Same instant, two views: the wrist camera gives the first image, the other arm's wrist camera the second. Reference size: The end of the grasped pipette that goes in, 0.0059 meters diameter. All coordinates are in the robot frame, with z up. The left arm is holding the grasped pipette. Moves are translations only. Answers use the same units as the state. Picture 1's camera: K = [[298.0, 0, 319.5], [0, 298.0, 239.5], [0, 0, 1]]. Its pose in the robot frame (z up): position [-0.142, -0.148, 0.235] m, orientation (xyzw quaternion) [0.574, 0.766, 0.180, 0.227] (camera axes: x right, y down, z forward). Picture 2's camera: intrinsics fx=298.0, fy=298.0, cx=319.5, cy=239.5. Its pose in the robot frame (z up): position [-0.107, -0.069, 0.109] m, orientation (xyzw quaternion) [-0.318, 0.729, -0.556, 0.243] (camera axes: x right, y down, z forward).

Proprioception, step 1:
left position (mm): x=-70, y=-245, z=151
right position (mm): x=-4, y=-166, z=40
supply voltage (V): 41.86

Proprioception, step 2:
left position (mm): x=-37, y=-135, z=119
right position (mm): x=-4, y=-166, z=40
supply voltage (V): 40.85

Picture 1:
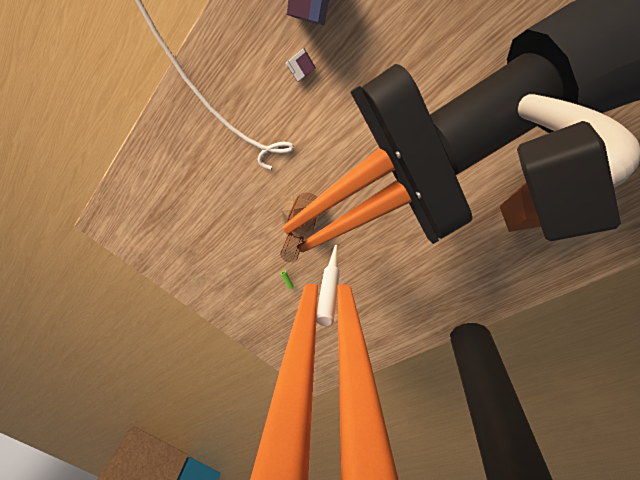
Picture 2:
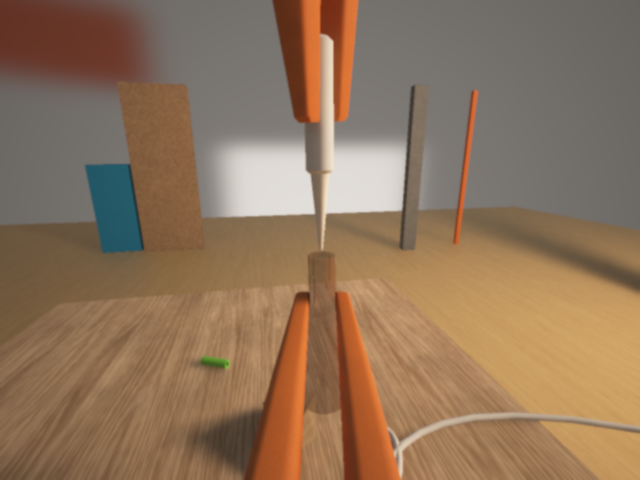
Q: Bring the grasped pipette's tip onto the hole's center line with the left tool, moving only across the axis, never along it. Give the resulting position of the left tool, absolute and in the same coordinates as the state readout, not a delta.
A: x=-6, y=-164, z=119
